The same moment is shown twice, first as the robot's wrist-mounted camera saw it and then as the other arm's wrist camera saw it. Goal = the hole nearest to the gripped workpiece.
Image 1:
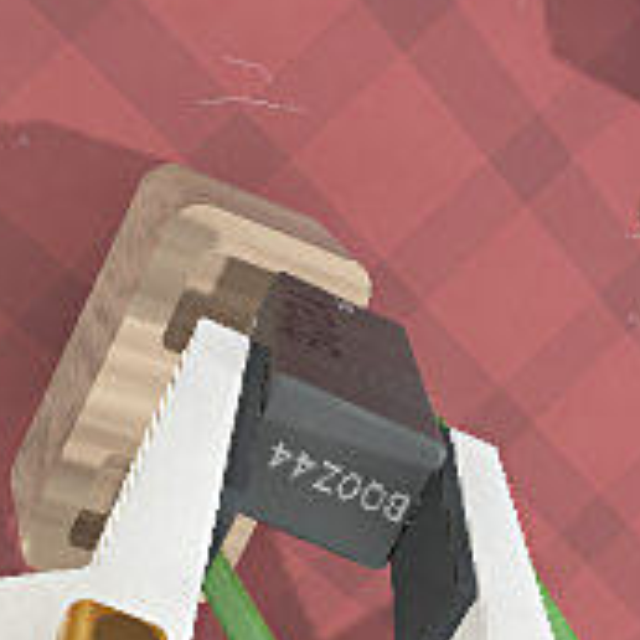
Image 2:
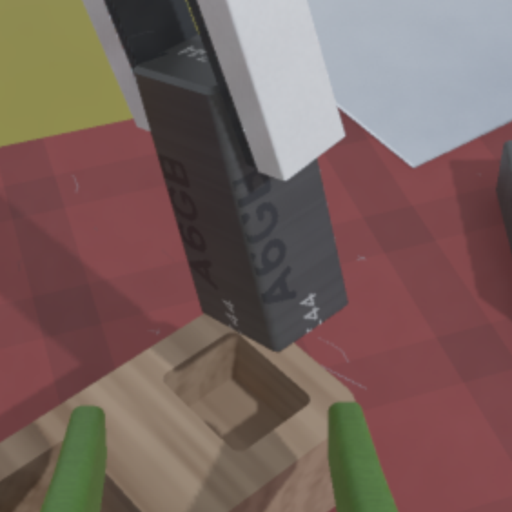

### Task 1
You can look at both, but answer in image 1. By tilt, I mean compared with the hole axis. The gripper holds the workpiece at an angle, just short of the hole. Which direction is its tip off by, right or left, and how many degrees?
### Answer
Right, 16 degrees

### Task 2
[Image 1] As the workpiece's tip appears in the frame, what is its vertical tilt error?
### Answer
Tip tilted down

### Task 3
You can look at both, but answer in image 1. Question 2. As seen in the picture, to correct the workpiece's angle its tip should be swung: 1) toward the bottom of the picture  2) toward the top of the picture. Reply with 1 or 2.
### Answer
2

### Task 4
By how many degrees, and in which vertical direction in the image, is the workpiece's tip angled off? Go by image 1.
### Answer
8° down

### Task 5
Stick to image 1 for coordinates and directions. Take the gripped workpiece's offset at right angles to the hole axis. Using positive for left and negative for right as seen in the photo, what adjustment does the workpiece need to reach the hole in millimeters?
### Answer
+6 mm

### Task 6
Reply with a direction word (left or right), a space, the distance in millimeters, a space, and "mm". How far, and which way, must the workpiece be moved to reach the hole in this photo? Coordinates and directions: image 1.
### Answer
left 6 mm

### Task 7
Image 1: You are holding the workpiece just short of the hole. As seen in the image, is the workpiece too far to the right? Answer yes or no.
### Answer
Yes

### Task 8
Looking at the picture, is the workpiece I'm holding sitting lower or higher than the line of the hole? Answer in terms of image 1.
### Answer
higher
